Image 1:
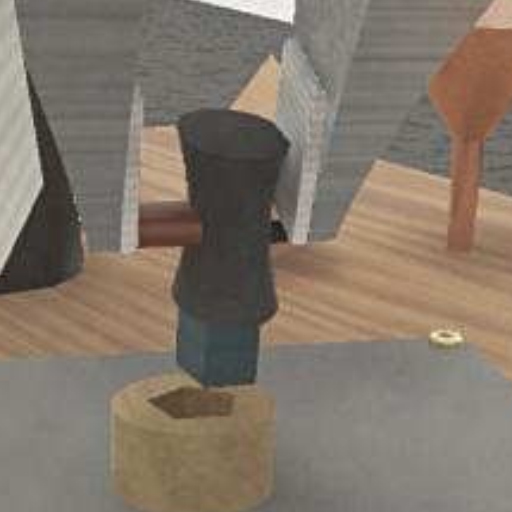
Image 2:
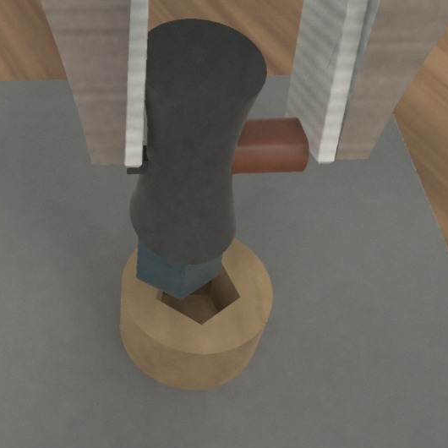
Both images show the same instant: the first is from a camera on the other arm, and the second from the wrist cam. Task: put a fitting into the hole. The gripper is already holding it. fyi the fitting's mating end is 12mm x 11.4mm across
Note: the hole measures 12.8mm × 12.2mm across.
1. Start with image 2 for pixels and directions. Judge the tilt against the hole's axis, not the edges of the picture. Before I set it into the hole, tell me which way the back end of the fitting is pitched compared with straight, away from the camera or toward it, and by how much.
Away from the camera by 8.1°

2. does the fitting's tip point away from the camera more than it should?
no

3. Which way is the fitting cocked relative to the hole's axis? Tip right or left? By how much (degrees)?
1.9° right

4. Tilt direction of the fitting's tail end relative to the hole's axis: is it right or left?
Left

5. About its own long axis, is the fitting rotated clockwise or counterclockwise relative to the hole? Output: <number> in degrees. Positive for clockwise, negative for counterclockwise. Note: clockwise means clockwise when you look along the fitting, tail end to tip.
-1.3

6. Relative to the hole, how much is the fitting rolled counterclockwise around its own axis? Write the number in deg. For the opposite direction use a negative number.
+1.3

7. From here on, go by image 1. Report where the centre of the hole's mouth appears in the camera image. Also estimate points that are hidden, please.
[194, 402]

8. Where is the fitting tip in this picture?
[220, 369]

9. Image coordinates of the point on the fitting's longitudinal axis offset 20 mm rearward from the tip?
[227, 236]

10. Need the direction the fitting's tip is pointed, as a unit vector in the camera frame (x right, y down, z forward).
[-0.11, 0.86, 0.49]

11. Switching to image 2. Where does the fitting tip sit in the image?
[175, 268]

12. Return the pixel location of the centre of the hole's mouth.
[196, 286]

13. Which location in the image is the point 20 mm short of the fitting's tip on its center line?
[188, 161]

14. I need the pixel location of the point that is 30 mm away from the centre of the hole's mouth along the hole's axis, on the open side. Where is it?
[226, 147]

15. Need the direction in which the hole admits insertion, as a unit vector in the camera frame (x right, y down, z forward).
[0.02, 0.60, 0.80]

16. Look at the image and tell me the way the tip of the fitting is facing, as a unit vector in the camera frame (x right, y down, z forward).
[0.02, 0.71, 0.71]

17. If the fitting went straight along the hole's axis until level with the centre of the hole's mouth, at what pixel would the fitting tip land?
[172, 286]

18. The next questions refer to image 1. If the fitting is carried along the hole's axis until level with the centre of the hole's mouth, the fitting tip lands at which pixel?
[220, 401]

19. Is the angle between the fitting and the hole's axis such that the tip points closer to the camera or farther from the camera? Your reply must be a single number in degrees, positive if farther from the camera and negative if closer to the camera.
+8.1

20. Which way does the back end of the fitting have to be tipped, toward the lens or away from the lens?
Away from the lens
